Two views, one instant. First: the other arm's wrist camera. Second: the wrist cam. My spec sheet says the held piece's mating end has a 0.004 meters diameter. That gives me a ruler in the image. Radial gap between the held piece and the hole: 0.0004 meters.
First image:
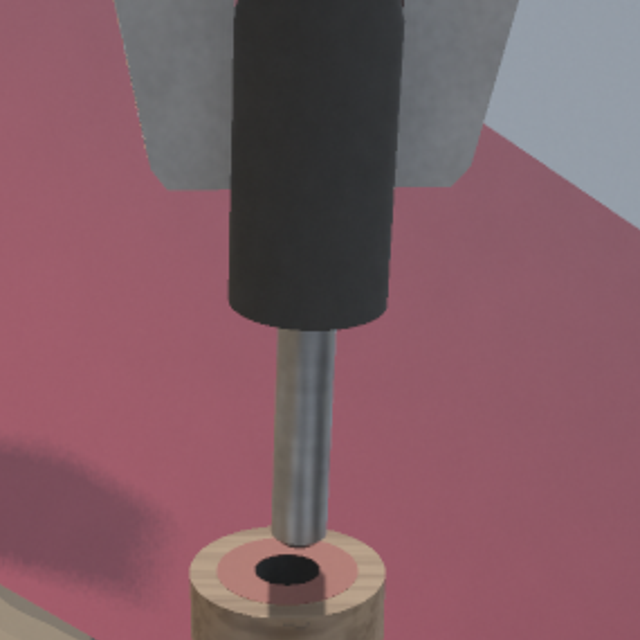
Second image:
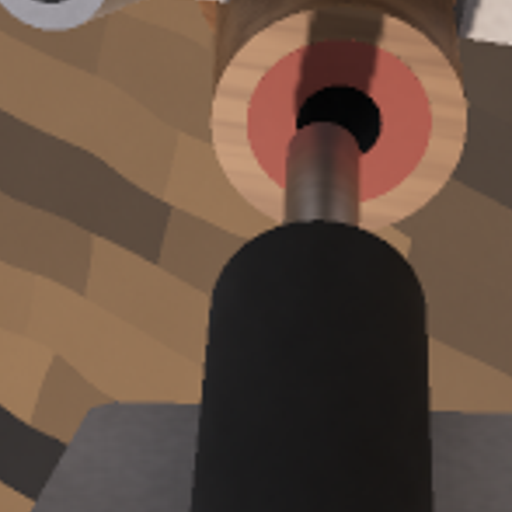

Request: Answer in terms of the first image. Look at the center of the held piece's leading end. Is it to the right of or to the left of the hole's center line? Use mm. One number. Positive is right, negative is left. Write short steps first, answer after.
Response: Tip at [298, 539], hole at [287, 570]
Gap along the axis ≈ 2.2 mm
Pushed straight in, it lands at [298, 565]
Its miss has a component of 11.0 px right
Scale that way ≈ 13.85 px/mm
Offset = 11.0 / 13.85 = 0.8 mm
Answer: 0.8
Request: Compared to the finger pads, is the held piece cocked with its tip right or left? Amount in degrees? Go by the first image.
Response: 0°
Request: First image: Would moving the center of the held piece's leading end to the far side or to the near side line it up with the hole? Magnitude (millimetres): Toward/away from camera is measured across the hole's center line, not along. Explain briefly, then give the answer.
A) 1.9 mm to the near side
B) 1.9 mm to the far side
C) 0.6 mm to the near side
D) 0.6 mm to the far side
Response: The first image: tip at [298, 539], hole at [287, 570]
The second image: tip at [323, 150], hole at [339, 123]
Let g be the gap along the axis, d the offset away from the first image's camera, and s the offset to the right in the first image
s ≈ 0.8 mm
In the first image it looks 2.2 mm out along the axis: 0.88 g + 0.47 d = 2.2
In the second image it looks 1.4 mm out along the axis: 0.46 g + 0.87 d - 0.19 s = 1.4
Solving: g = 2.2 mm, d = 0.6 mm
Answer: C
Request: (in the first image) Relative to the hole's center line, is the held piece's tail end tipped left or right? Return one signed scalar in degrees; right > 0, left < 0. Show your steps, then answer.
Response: Tip at [298, 539]
30 mm back along its center line: [314, 122]
If it were straight, that would be at [299, 121]
The difference has a component of 14.9 px right
At about 15.65 px/mm, that's 14.9 / 15.65 = 1.0 mm
Its tail end leans asin(1.0 / 30) = 2° that way, so its tip points left
Answer: 2
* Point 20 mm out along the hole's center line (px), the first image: [287, 305]
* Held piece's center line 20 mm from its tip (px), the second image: [317, 336]
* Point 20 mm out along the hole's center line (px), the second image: [347, 310]
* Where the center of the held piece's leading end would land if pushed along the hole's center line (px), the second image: [322, 131]
